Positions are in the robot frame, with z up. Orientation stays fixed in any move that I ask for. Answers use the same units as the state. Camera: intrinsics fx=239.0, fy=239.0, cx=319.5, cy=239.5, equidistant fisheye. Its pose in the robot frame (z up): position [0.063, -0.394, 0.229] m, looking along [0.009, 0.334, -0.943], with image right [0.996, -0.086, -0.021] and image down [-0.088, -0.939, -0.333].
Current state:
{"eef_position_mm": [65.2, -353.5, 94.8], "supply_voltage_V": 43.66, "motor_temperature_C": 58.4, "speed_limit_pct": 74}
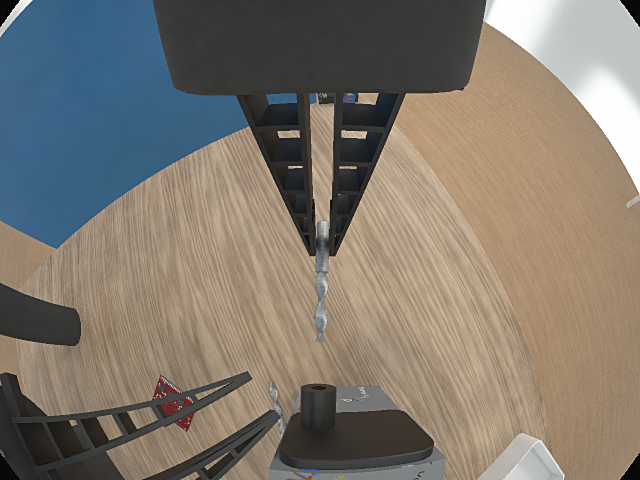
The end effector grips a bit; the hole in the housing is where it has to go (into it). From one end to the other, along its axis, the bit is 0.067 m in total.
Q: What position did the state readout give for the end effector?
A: [65.2, -353.5, 94.8]
